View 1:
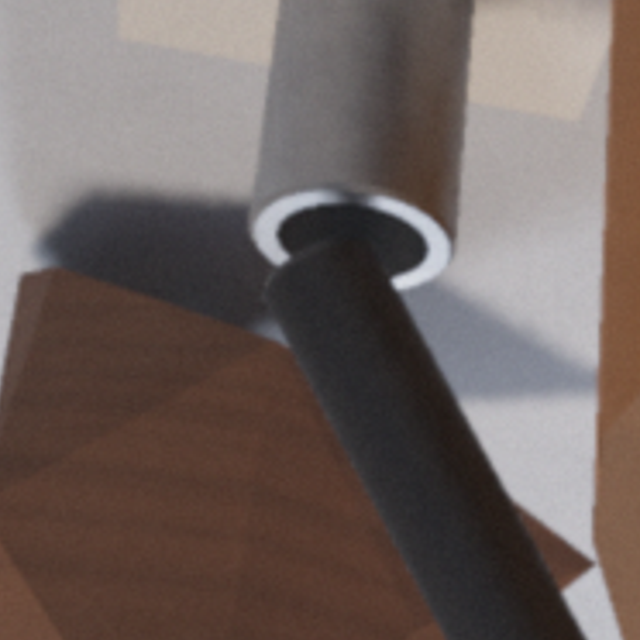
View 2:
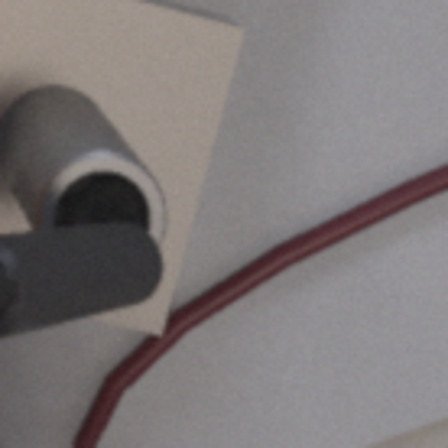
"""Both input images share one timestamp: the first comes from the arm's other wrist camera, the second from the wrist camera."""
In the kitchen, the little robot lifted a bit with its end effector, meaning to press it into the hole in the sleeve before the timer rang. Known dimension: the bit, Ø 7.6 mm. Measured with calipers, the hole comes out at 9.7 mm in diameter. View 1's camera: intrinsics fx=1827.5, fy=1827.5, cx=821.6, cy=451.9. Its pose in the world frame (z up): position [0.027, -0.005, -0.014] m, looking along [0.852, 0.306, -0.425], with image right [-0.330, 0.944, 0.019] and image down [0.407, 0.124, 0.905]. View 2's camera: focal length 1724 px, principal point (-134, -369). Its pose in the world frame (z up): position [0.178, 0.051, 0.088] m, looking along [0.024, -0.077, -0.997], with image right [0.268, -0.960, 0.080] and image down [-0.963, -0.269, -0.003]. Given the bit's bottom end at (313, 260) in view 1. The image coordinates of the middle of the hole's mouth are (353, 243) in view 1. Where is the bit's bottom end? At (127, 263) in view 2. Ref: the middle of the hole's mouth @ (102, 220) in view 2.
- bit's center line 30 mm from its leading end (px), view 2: (18, 282)
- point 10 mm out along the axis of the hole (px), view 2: (125, 257)
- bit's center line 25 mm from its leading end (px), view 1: (501, 610)
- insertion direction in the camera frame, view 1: [-0.02, -0.91, 0.42]
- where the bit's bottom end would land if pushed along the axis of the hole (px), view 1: (318, 217)
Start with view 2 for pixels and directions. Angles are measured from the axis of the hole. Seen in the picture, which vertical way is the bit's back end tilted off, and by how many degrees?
Up, 15.4°
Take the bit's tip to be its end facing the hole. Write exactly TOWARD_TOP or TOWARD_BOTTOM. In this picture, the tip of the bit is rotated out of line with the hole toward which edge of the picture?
TOWARD_BOTTOM
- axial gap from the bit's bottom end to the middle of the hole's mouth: 3 mm
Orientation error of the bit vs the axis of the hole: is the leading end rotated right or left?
right
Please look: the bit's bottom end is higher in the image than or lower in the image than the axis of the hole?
lower
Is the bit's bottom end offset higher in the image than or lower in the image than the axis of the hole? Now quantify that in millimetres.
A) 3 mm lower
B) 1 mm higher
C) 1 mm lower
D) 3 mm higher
A
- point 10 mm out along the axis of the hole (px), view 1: (338, 379)
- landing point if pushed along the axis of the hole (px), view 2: (119, 251)
